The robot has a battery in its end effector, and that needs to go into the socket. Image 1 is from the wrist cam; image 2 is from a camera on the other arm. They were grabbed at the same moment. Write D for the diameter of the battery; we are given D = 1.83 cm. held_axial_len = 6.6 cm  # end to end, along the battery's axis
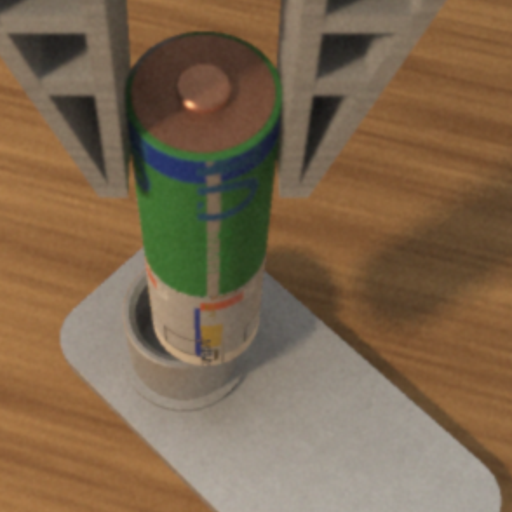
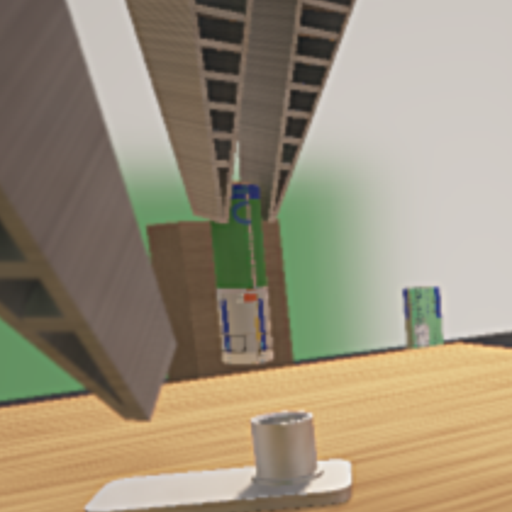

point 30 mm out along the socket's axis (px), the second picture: (273, 340)
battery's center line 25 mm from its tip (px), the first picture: (205, 250)
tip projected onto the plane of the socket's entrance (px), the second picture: (255, 417)
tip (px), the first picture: (205, 316)

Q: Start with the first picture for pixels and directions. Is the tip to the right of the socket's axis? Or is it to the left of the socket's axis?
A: right

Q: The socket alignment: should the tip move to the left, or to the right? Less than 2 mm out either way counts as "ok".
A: left

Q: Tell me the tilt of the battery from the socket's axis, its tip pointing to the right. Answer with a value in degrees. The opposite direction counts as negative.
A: 0
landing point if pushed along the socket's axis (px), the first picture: (205, 358)

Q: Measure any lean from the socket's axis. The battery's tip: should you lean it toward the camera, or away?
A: away

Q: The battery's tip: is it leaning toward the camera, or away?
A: toward
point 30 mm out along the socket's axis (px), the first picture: (178, 245)
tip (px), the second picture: (248, 360)

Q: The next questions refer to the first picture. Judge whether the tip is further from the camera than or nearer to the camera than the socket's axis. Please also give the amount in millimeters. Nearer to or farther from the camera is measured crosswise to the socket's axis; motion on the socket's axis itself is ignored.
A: 10.1 mm nearer

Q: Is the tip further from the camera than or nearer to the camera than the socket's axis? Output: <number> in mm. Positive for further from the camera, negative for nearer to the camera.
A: -10.1
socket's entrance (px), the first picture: (182, 310)
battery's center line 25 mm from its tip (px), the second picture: (242, 295)
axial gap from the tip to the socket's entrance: 22.4 mm
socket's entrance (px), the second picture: (281, 417)

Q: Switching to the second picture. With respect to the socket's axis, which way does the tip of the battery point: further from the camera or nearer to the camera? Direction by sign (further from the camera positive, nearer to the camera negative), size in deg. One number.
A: 1

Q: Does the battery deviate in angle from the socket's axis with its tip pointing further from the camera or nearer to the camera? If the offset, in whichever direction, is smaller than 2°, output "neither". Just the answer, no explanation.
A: neither
